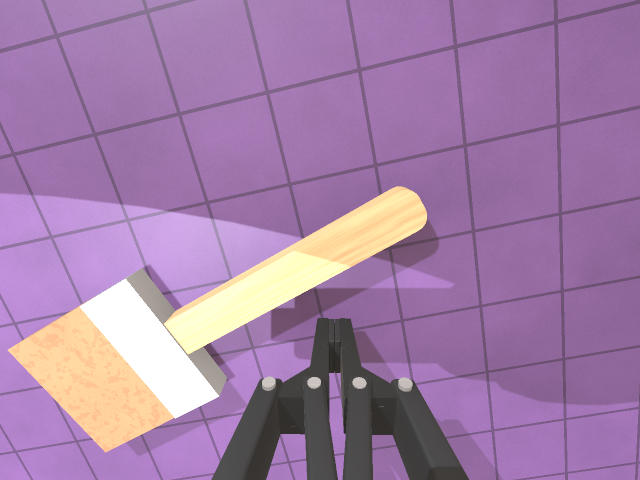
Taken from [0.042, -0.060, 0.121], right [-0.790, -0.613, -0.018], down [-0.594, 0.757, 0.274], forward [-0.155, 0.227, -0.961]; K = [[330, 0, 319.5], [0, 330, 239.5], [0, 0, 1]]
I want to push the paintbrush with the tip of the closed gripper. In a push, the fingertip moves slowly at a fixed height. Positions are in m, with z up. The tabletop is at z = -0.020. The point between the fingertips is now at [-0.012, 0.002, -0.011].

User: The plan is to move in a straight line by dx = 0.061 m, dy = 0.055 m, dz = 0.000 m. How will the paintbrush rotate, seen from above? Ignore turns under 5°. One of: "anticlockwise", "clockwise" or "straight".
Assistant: straight
